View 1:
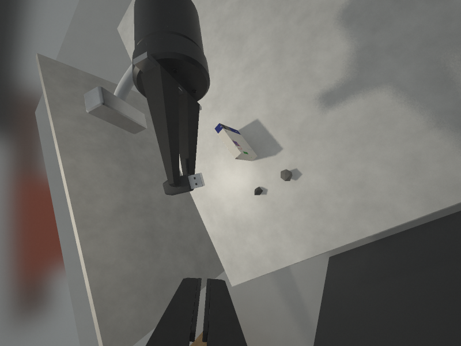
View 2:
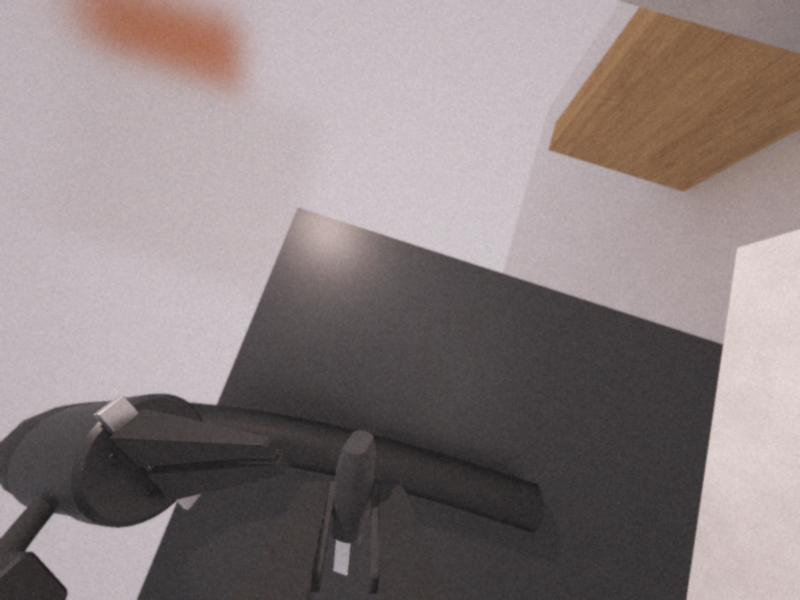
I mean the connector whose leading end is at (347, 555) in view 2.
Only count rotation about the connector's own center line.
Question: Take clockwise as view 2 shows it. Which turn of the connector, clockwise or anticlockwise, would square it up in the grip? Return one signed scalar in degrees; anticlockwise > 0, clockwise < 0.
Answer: 18
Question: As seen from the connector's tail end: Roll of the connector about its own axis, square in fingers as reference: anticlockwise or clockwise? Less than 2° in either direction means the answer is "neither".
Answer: clockwise
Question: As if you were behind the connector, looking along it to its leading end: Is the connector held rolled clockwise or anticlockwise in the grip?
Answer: clockwise
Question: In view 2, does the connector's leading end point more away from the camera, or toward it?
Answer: away
